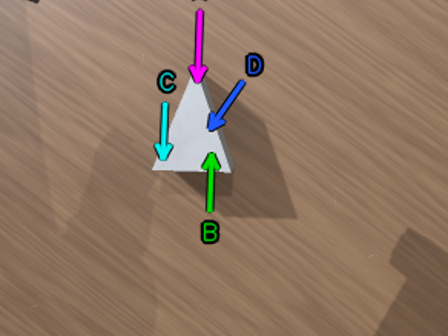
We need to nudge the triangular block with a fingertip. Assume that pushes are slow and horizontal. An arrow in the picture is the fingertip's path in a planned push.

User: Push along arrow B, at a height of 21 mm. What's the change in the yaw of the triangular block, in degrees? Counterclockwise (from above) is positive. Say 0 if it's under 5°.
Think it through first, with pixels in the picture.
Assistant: The push goes from [209, 210] to [211, 155].
In the picture, it goes mostly up.
The center of mass is at [196, 134].
The push's line passes right of the center of mass.
Pushing up, right of the center of mass, turns it counterclockwise.
Answer: 24
